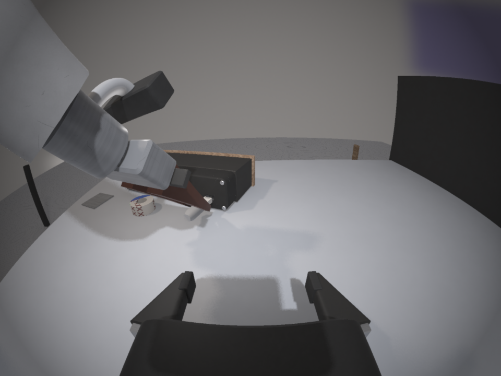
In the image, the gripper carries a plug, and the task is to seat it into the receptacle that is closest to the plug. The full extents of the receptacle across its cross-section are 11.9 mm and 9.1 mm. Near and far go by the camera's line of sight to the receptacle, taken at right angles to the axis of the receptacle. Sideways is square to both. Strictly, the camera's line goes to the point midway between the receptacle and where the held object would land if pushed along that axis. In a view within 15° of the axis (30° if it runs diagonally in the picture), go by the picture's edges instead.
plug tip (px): (208, 199)
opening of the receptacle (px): (210, 197)
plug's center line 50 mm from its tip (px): (187, 217)
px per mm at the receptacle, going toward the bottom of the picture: 0.7
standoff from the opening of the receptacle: 0.51 cm
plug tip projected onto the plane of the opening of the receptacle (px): (210, 197)
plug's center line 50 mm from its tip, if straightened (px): (188, 217)
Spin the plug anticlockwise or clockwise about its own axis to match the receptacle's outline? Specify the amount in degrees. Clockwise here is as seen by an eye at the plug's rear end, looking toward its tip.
Hard to tell from this view: somewhere between 17° clockwise and 21° anticlockwise. I'd look again from closer, or from another side.
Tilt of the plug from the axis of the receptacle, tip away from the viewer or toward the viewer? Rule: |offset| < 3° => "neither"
neither
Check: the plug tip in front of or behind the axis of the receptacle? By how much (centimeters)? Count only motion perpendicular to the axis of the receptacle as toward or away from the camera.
in front, 0.03 cm
